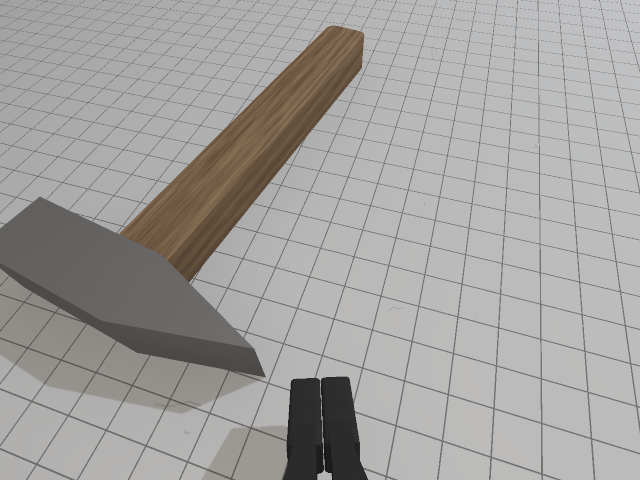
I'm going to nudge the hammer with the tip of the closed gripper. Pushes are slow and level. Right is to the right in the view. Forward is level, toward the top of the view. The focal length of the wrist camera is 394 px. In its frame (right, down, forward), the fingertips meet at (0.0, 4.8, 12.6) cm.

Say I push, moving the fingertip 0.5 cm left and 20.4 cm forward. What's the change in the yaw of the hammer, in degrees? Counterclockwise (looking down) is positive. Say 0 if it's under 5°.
10

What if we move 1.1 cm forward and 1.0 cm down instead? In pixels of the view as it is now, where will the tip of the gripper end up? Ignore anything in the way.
(321, 367)

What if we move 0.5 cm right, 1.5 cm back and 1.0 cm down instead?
(336, 448)

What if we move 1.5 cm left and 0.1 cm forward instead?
(273, 386)

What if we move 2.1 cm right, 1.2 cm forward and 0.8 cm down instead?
(381, 361)
